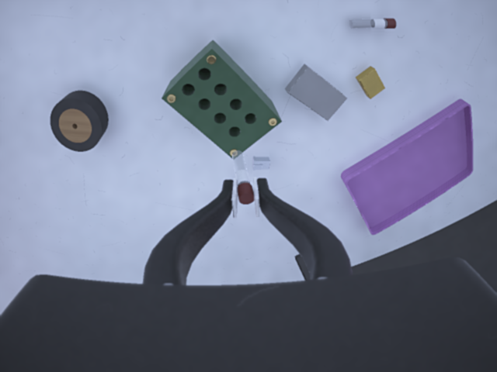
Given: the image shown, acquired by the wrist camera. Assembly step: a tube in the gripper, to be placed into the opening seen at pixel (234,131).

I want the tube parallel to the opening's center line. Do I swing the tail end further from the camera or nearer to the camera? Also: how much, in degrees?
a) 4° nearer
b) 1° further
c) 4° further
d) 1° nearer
a
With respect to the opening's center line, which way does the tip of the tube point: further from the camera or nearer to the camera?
nearer
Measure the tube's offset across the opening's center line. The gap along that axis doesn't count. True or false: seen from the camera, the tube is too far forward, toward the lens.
False
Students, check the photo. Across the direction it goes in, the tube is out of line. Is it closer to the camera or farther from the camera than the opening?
Farther
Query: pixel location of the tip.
(237, 154)
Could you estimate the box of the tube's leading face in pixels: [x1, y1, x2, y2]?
[232, 150, 242, 158]
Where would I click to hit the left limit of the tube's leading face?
(232, 155)
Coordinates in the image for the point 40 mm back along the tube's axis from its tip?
(245, 194)
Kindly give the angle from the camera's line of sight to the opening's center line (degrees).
28°
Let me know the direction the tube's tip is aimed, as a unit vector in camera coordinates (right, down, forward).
[-0.16, -0.69, 0.71]
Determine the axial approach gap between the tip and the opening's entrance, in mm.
23.2 mm
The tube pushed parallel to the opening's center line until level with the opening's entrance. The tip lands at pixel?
(235, 138)
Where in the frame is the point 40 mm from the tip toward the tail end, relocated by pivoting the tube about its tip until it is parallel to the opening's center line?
(242, 190)
